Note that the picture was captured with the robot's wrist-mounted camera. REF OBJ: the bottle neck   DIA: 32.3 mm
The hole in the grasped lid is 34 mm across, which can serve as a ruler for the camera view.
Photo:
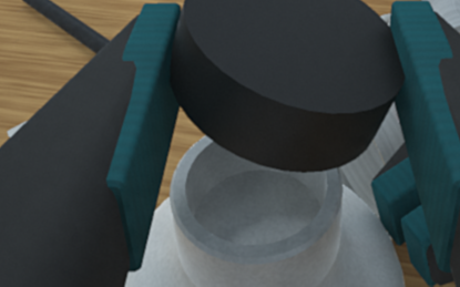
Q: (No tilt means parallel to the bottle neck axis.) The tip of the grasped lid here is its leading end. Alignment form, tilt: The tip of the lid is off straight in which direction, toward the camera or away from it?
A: The tip is off straight by 3° away from the camera.
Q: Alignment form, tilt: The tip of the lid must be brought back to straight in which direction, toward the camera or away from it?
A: The tip must be brought back 3° toward the camera.
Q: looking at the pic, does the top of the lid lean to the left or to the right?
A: right
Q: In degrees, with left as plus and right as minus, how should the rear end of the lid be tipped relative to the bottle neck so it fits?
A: +18°
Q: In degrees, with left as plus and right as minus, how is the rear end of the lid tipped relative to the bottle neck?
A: -18°
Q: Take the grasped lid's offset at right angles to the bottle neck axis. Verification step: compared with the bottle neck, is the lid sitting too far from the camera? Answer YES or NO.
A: YES
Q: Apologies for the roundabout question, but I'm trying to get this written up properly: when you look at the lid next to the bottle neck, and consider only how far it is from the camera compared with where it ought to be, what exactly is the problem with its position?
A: It's too far from the camera
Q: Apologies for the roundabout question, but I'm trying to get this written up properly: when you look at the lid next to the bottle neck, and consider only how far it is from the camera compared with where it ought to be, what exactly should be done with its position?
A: Move it closer to the camera
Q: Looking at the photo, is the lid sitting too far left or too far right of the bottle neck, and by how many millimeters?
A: Too far right, 4.2 mm
